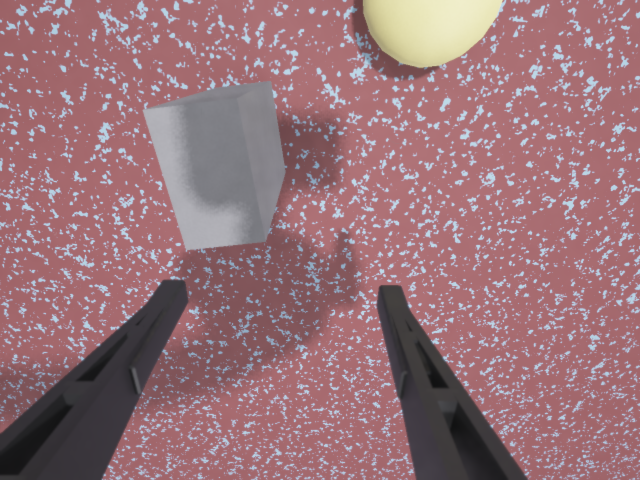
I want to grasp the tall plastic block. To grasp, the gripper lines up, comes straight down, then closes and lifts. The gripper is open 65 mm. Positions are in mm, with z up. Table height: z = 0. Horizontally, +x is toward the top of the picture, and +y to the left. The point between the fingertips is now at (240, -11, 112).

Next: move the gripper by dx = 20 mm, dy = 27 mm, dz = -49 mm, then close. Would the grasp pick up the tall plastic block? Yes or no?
Yes

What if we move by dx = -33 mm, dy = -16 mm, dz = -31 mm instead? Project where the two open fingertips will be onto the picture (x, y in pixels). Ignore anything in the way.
(254, 312) and (397, 315)

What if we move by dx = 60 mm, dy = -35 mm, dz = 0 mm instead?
(283, 107) and (522, 115)

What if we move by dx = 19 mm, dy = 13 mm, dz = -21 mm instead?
(162, 217) and (338, 222)

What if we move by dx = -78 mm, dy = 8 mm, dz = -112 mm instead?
(243, 292) and (335, 295)

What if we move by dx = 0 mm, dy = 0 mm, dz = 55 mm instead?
(102, 443) and (415, 449)

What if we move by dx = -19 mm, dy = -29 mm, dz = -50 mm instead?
(285, 265) and (419, 269)

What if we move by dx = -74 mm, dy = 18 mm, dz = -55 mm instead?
(206, 346) and (321, 348)

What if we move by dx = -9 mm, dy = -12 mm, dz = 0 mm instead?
(225, 313) and (409, 318)
